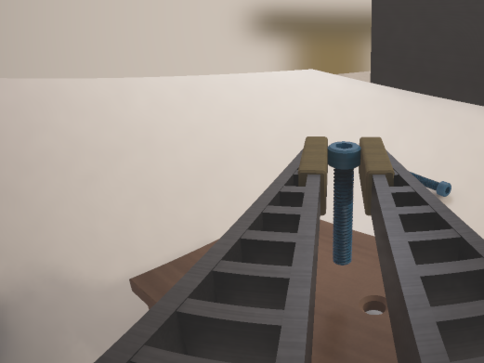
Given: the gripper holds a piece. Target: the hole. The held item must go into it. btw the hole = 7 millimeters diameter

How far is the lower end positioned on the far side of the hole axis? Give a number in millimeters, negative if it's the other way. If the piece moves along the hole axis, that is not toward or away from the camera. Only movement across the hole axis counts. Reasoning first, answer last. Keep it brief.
Lower end at [342, 260], hole at [374, 304]
Gap along the axis ≈ 11.4 mm
Pushed straight in, it lands at [341, 287]
Its miss has a component of 16.7 px away from the camera
Scale that way ≈ 1.93 px/mm
Offset = 16.7 / 1.93 = 8.7 mm
Answer: 8.7
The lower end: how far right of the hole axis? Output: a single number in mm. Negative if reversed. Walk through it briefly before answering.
Lower end at [342, 260], hole at [374, 304]
Gap along the axis ≈ 11.4 mm
Pushed straight in, it lands at [341, 287]
Its miss has a component of 33.8 px left
Scale that way ≈ 3.22 px/mm
Offset = 33.8 / 3.22 = 10.5 mm
Answer: -10.5
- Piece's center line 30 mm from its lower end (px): [343, 176]
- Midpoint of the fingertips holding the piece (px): [343, 155]
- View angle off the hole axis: 48°
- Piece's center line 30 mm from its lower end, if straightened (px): [343, 176]
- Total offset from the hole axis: 13.6 mm
